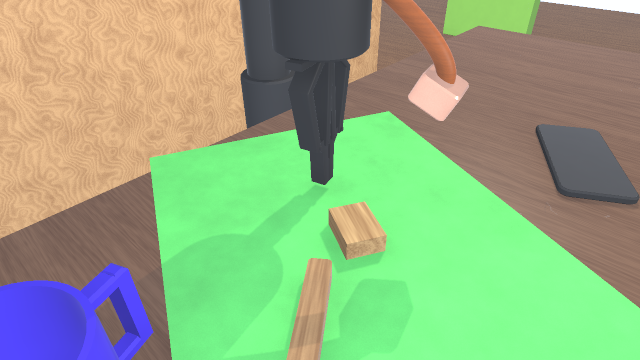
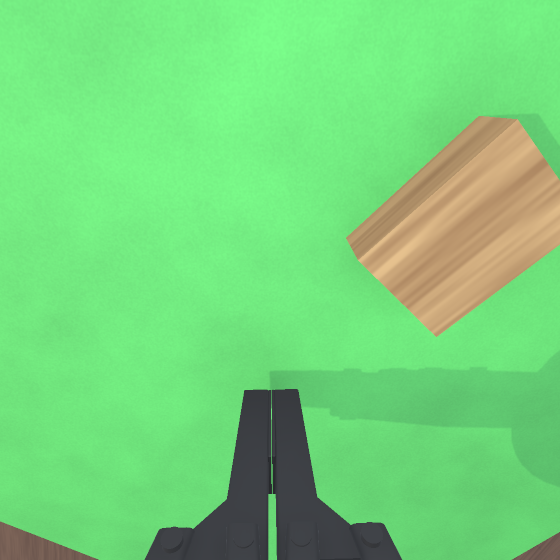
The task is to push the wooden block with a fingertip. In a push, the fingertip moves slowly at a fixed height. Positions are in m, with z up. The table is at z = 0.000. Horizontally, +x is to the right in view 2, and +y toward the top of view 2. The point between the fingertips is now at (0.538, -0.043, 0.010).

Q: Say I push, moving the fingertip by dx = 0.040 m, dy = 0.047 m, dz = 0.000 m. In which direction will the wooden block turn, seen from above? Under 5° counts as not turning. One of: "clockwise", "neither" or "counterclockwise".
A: neither

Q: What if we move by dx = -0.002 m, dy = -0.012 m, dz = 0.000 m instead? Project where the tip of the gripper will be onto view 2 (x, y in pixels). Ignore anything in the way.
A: (265, 434)
